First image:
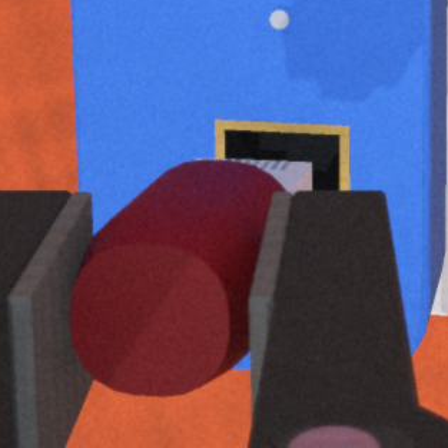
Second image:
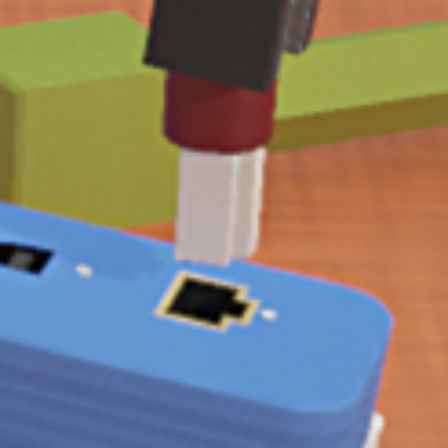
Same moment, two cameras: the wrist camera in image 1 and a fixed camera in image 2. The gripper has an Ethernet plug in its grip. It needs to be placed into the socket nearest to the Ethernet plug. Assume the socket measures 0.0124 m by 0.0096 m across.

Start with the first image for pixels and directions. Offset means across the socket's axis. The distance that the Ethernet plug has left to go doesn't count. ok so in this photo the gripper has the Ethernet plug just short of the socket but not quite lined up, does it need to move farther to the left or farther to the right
farther to the right
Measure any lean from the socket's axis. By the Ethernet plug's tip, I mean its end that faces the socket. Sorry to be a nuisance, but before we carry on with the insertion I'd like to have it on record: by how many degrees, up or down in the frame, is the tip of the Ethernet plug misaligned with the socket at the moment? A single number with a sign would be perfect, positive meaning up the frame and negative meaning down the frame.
-6.5°
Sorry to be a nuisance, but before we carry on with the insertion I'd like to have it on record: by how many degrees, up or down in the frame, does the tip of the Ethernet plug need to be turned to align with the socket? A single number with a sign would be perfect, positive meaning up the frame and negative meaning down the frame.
+6.5°
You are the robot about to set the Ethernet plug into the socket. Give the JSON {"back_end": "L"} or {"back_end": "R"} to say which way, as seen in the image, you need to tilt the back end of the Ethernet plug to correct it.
{"back_end": "L"}
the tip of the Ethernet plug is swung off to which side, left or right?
left
